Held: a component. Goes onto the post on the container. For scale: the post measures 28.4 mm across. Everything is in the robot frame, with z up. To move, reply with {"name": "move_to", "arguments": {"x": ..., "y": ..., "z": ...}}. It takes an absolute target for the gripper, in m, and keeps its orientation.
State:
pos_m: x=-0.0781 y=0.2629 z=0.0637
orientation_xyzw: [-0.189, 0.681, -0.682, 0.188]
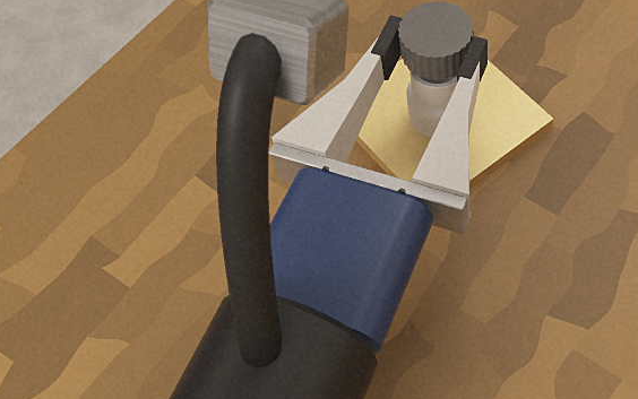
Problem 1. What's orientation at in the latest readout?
[-0.189, 0.681, -0.682, 0.188]
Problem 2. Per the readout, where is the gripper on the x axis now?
-0.0781
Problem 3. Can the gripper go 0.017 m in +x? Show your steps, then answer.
Now at x=-0.0781 y=0.2629 z=0.0637
Move by x=0.0170 y=0.0000 z=0.0000
x: -0.0781 + 0.0170 = -0.0611
y: 0.2629 + 0.0000 = 0.2629
z: 0.0637 + 0.0000 = 0.0637
So: {"name": "move_to", "arguments": {"x": -0.0611, "y": 0.2629, "z": 0.0637}}
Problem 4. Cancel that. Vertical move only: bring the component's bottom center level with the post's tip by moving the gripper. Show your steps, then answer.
Now at x=-0.0781 y=0.2629 z=0.0637
Move by x=0.0000 y=0.0000 z=-0.0097
x: -0.0781 + 0.0000 = -0.0781
y: 0.2629 + 0.0000 = 0.2629
z: 0.0637 - 0.0097 = 0.0540
So: {"name": "move_to", "arguments": {"x": -0.0781, "y": 0.2629, "z": 0.0540}}
